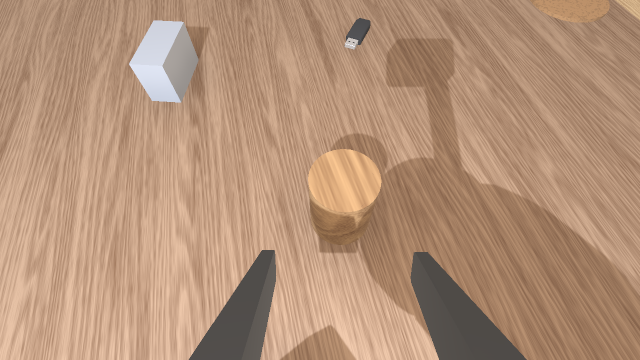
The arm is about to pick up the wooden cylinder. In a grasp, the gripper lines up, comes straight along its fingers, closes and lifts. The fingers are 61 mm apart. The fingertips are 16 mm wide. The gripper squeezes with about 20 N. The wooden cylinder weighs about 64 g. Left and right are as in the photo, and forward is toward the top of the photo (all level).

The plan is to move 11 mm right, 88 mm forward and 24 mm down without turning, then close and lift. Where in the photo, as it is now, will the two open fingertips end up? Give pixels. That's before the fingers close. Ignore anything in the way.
[305, 139] and [399, 140]

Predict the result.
The fingers miss it, and close on air.

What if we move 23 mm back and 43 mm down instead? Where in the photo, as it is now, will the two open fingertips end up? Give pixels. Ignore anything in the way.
[282, 329] and [398, 331]
